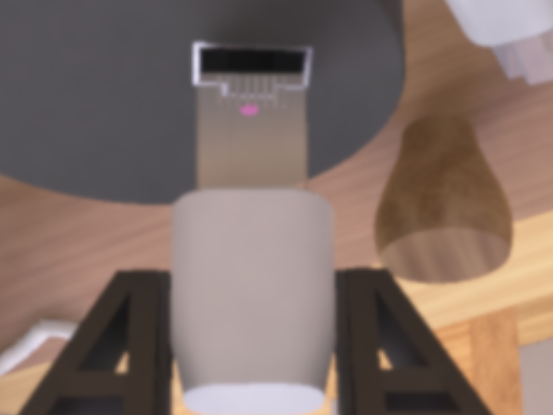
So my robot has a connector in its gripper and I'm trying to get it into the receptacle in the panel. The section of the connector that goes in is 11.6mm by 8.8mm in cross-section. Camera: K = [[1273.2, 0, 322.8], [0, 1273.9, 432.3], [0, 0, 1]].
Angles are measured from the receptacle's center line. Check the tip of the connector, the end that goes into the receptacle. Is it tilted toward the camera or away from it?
Toward the camera
